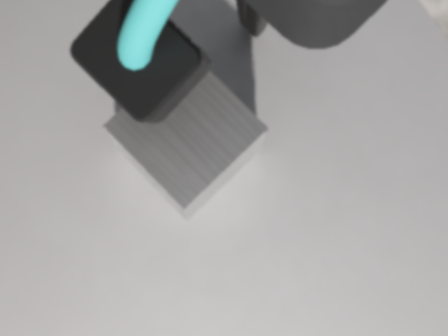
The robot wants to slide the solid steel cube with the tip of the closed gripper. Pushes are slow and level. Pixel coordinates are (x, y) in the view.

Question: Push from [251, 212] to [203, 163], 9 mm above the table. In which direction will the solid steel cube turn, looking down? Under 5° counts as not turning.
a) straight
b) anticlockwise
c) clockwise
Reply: a
